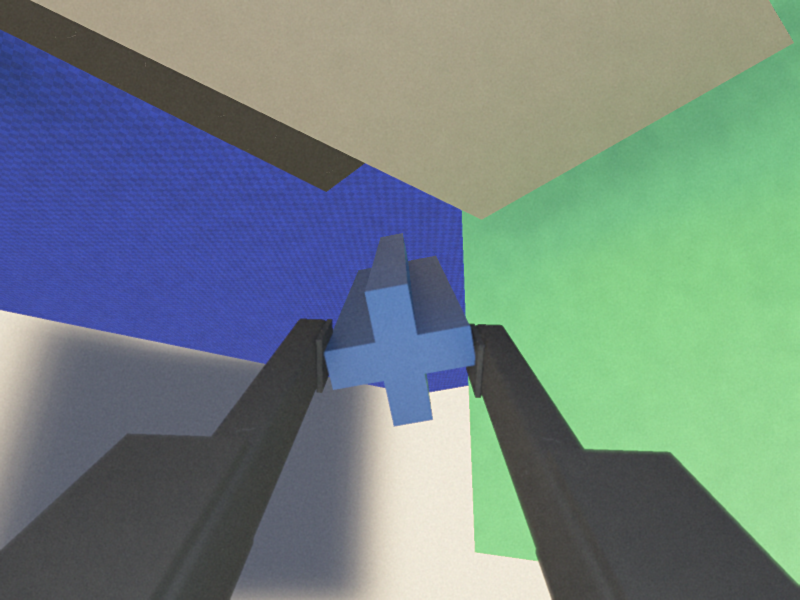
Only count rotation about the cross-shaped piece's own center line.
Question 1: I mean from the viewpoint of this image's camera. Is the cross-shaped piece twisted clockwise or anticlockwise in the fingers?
anticlockwise

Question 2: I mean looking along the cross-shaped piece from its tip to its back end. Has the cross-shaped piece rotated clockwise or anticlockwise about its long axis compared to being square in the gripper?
clockwise

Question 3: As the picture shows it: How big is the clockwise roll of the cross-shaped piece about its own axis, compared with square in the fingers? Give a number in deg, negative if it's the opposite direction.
-12.4

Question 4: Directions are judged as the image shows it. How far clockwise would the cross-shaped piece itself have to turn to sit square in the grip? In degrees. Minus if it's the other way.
12.4
